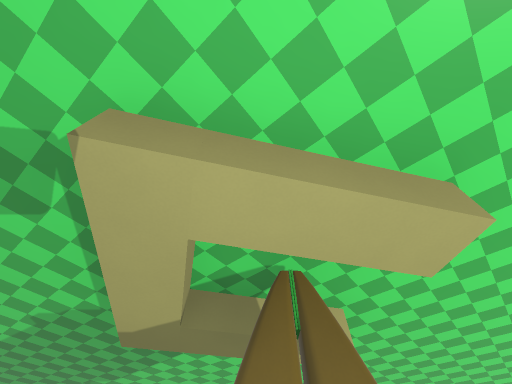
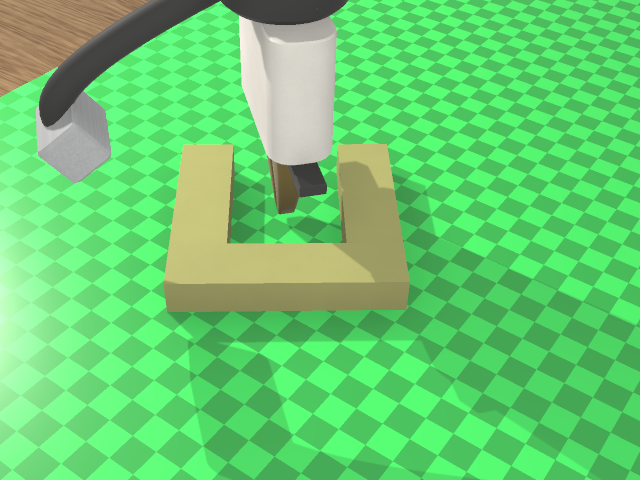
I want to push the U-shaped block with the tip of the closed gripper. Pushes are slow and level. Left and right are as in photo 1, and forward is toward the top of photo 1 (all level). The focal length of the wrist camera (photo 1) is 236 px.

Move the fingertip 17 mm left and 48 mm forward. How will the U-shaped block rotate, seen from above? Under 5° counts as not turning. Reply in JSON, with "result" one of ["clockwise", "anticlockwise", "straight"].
{"result": "anticlockwise"}
